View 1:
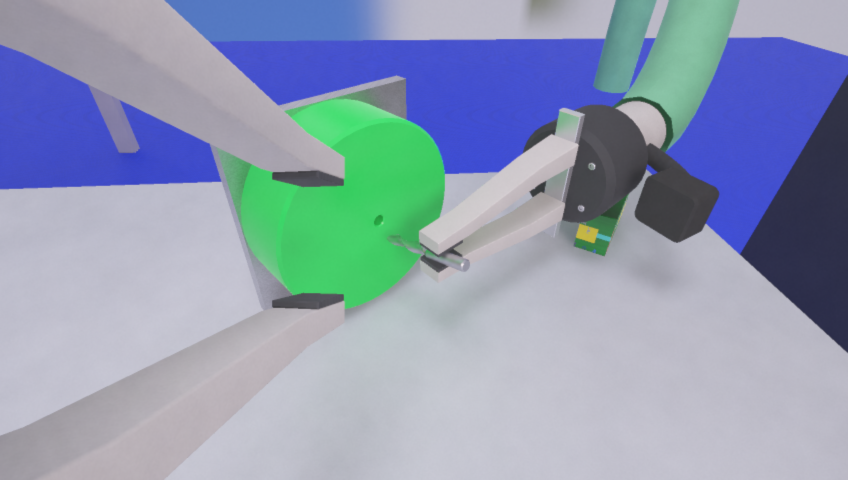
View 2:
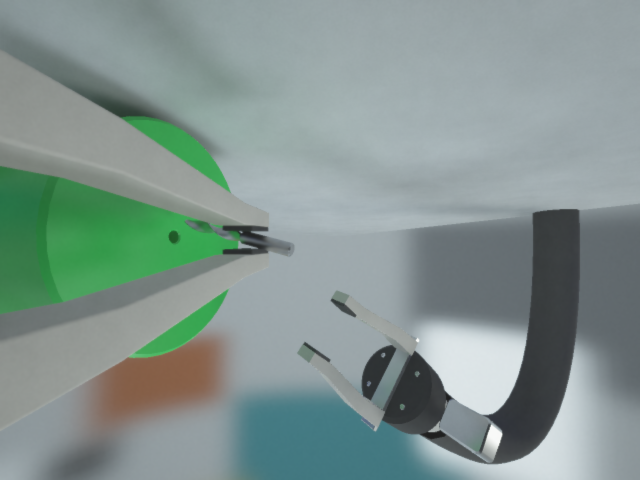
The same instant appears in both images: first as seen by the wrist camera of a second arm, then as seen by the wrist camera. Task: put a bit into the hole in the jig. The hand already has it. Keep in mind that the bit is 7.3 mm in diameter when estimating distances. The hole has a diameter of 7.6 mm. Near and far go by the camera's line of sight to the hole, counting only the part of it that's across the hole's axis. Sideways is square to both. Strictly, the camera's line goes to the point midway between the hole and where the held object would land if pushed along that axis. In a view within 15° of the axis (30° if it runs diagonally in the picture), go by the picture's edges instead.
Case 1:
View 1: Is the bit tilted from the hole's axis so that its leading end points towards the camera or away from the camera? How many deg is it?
10° away

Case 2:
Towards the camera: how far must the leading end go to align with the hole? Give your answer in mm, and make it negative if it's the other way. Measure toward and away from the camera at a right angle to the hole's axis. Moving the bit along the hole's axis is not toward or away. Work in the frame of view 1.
7

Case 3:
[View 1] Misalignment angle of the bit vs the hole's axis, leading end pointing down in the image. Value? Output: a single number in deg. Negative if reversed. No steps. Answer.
9

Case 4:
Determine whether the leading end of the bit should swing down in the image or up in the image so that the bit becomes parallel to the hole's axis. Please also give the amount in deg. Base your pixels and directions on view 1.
9° up
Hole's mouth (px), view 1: (379, 220)
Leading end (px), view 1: (391, 237)
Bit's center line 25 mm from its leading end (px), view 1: (416, 247)
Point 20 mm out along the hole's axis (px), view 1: (399, 234)
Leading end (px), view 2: (189, 222)
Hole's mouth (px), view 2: (174, 236)
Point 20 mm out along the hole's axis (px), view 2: (204, 236)
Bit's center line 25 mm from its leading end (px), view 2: (225, 232)
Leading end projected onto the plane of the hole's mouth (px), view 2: (174, 222)
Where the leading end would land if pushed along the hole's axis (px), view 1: (380, 230)

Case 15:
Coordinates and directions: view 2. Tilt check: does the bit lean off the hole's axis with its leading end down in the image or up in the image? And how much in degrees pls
14° up

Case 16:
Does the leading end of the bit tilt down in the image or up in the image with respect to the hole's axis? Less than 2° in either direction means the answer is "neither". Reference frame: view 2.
Up
